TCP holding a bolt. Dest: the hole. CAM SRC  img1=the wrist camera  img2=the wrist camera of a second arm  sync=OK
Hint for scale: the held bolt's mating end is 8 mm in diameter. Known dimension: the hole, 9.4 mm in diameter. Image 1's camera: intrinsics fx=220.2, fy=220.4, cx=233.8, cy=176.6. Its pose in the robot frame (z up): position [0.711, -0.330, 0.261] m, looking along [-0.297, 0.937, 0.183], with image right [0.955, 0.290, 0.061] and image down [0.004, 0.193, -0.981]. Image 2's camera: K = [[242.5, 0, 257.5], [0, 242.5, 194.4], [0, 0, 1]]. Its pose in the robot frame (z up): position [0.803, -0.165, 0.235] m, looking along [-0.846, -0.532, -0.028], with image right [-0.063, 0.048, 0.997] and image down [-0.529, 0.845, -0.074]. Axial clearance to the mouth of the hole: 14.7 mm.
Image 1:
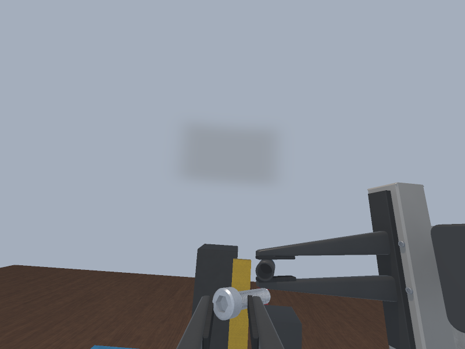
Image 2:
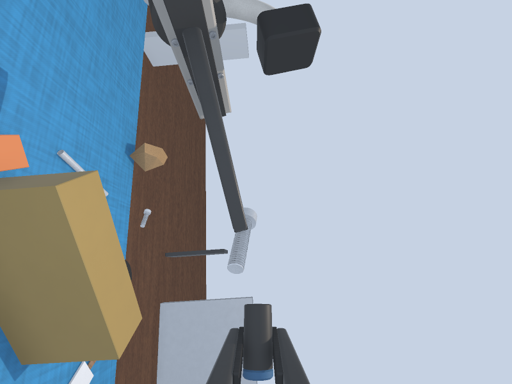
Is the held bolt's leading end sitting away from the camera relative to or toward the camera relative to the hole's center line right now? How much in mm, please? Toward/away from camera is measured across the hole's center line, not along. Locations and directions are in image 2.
Toward, 0.3 mm
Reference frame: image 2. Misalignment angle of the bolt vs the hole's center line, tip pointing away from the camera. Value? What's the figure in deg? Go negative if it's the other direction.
-25.3
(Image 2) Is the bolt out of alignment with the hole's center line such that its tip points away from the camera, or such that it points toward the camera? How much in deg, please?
Toward, 25.3°
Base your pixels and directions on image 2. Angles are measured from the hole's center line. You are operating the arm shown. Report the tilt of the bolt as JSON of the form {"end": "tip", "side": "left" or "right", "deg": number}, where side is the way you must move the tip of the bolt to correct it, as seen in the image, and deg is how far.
{"end": "tip", "side": "right", "deg": 7.0}
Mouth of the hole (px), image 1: x=264, y=271
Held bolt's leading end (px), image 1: x=264, y=295
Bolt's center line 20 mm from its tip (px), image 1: x=244, y=299
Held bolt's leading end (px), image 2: x=235, y=269
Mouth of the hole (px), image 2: x=257, y=304
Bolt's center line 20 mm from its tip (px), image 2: x=242, y=237
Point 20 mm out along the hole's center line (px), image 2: x=257, y=258
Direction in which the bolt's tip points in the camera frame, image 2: [-0.10, 0.60, -0.79]
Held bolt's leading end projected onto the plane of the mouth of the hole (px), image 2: x=233, y=304
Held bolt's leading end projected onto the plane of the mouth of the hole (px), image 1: x=266, y=289
